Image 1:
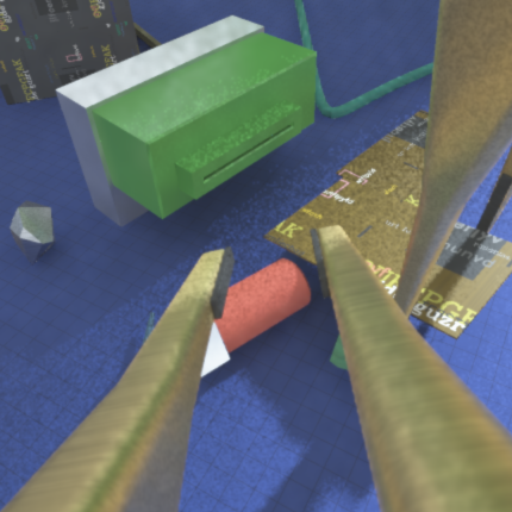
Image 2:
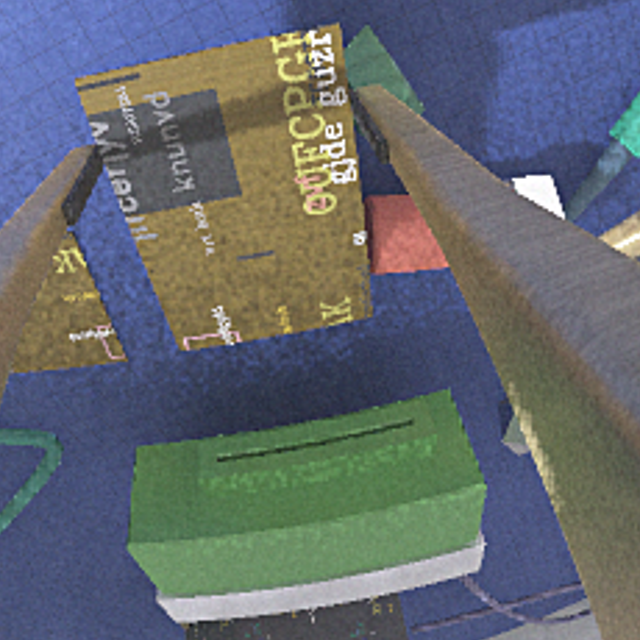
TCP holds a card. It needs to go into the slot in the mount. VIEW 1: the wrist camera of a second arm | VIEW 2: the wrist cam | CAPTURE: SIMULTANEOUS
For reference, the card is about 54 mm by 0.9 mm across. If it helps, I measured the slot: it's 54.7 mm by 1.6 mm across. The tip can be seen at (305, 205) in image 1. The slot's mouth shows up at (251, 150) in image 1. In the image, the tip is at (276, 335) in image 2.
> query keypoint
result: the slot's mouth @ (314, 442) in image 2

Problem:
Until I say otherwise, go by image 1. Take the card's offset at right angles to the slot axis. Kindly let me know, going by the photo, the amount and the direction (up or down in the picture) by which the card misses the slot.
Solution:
Down, 9.8 mm
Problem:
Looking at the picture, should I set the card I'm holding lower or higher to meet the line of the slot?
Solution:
higher
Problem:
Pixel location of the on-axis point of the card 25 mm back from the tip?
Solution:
(352, 226)
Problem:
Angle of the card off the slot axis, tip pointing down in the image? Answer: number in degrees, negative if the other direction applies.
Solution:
4
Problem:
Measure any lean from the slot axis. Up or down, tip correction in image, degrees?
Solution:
Up 4°
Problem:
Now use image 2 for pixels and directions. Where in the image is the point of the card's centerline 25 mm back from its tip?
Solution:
(260, 272)
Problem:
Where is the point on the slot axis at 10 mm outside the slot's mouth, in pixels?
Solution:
(310, 421)
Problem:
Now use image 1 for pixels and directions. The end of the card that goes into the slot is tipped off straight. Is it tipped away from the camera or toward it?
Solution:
away
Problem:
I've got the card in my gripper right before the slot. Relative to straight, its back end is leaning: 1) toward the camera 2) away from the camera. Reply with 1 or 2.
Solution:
1
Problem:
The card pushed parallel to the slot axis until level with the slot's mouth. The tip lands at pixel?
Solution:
(261, 180)
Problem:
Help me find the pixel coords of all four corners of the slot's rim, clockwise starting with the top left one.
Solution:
(206, 177), (292, 124), (292, 127), (206, 180)
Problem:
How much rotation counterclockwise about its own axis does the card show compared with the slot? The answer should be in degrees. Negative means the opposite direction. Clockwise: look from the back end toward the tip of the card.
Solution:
-1
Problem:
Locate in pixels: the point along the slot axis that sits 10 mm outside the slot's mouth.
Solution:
(268, 159)
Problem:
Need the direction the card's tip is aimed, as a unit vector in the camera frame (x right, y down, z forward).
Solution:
[-0.72, -0.38, 0.58]
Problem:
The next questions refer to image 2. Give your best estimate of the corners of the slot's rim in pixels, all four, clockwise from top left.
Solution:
(221, 455), (407, 419), (408, 423), (221, 460)
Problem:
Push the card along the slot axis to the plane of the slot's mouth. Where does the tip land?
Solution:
(290, 396)
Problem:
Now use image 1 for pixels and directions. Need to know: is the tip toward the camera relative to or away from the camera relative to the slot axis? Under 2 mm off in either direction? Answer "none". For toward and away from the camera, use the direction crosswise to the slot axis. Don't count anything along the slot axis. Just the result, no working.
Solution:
away
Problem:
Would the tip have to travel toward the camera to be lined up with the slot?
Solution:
yes
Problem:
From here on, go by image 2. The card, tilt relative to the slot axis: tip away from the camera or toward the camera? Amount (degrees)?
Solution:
6 deg away
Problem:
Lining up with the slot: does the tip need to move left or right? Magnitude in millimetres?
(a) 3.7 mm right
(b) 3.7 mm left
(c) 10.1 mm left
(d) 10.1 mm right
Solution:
a
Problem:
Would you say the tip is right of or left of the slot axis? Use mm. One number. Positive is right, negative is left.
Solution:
-3.7
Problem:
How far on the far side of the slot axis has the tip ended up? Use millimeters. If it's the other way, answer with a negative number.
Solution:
19.4
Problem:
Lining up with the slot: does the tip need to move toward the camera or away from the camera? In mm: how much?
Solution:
19.4 mm toward
